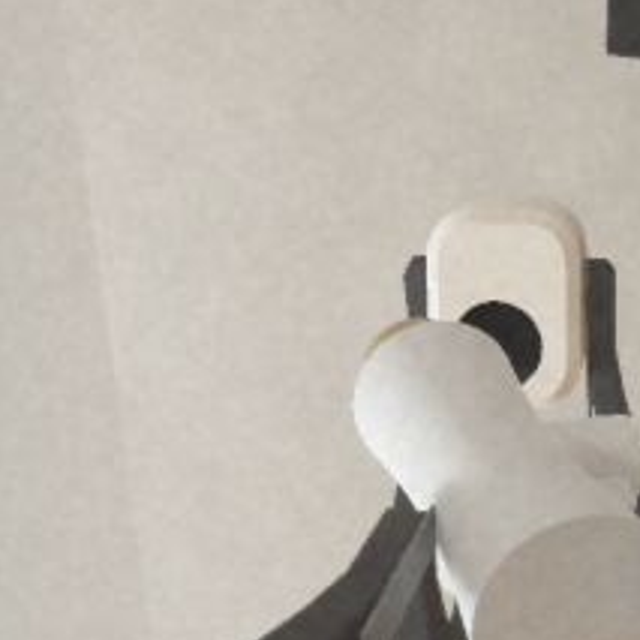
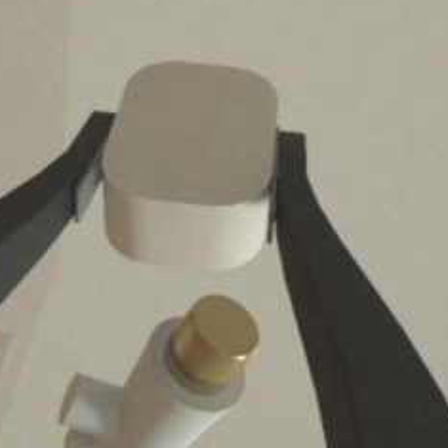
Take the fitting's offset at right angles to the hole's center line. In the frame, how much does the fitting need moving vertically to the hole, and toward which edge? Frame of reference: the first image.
4.9 mm, toward the bottom edge
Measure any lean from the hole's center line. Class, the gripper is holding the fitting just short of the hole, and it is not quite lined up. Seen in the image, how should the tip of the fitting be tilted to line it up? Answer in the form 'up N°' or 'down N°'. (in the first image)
down 7°
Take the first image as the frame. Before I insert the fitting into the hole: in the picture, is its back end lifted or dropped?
Dropped
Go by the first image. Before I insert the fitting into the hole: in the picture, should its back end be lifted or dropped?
Lifted
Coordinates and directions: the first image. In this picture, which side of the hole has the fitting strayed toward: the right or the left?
It has strayed toward the left.
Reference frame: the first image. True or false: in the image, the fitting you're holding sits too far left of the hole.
True
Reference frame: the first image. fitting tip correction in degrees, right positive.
24
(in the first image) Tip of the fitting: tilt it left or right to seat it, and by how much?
Right by 24°
